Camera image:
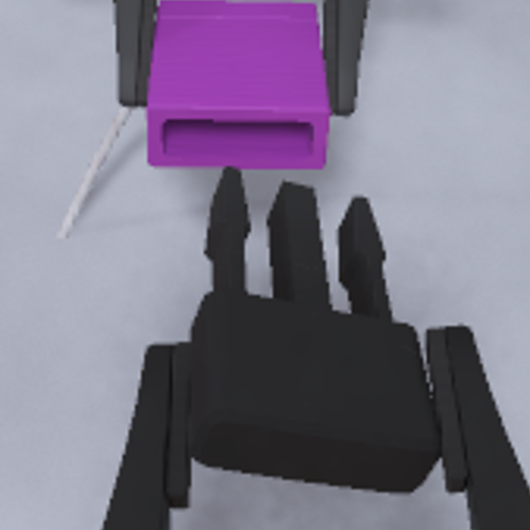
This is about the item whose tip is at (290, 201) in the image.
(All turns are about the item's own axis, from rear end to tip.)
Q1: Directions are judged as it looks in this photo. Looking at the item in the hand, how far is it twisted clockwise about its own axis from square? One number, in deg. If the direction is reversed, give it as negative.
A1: 22
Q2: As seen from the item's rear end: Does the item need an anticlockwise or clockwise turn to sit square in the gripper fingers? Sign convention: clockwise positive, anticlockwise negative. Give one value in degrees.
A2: -22
